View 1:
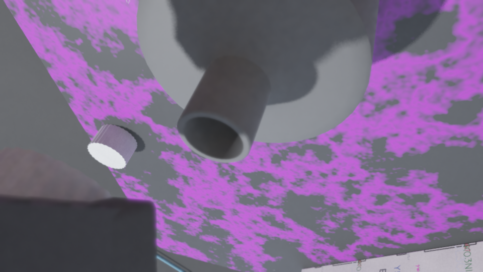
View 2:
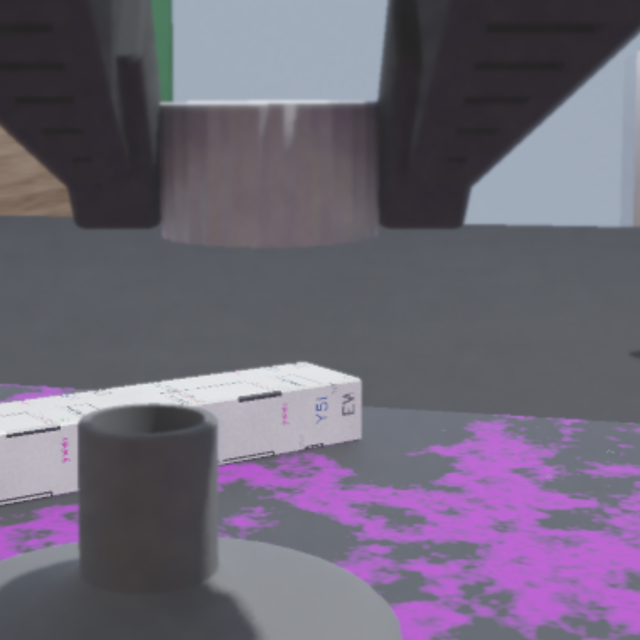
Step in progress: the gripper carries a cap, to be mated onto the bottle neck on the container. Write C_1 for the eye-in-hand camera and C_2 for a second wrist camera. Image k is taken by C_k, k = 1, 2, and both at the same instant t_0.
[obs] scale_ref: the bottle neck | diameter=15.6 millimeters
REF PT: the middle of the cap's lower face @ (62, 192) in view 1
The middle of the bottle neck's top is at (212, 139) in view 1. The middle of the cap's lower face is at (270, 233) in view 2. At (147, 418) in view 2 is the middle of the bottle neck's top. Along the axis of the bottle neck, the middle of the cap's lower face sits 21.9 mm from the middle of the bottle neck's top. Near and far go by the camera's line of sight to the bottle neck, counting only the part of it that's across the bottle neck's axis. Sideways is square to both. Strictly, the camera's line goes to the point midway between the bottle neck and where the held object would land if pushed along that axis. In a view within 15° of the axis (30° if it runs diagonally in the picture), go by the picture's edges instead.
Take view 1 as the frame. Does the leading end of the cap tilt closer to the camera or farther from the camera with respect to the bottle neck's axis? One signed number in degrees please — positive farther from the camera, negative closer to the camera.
1
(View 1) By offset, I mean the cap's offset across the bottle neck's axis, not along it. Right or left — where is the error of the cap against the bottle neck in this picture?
Left
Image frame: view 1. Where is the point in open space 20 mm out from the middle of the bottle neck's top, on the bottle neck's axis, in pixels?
(172, 229)
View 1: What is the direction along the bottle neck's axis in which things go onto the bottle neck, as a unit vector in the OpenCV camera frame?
[0.29, -0.74, 0.61]
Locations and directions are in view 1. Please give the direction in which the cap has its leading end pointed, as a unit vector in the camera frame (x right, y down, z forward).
[0.29, -0.73, 0.62]
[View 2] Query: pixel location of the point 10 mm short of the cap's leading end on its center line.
(269, 133)
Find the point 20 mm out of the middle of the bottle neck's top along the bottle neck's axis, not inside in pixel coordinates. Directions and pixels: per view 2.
(146, 240)
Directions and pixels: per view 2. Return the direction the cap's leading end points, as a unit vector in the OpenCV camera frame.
[0.01, 0.99, 0.10]
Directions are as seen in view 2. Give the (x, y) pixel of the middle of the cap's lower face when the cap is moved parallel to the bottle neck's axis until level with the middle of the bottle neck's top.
(270, 448)
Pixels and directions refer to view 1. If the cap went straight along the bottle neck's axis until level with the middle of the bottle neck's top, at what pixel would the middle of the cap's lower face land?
(128, 98)
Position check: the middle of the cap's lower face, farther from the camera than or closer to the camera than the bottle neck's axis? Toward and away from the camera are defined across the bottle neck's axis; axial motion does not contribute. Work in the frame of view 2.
Closer
